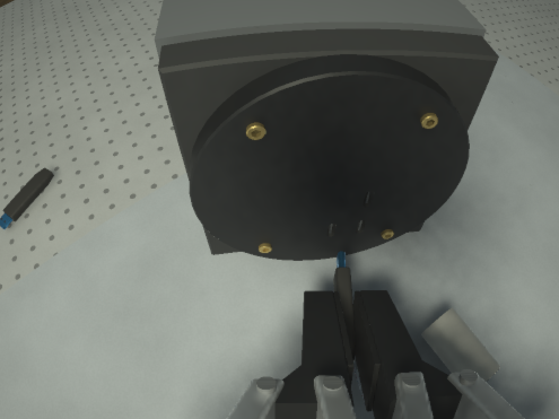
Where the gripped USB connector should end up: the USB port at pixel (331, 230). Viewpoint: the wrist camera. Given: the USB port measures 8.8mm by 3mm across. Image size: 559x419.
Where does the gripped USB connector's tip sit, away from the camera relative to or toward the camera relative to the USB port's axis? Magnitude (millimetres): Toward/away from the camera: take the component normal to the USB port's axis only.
7 mm away
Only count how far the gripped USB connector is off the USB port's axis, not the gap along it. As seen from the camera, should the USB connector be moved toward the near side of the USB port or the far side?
near
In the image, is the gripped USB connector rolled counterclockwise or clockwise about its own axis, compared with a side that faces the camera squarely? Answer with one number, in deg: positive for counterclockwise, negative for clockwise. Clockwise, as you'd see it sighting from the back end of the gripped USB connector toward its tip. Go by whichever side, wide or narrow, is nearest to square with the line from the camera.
-9
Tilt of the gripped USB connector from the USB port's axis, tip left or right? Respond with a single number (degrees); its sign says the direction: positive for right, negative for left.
+8
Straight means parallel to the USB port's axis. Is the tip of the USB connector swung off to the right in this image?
Yes.
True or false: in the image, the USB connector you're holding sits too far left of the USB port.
False
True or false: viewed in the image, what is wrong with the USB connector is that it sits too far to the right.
True
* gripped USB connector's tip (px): (340,256)
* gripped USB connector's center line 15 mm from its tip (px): (342,293)
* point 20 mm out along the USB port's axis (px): (342,279)
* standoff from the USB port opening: 8 mm
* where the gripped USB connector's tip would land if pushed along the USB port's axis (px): (336,238)
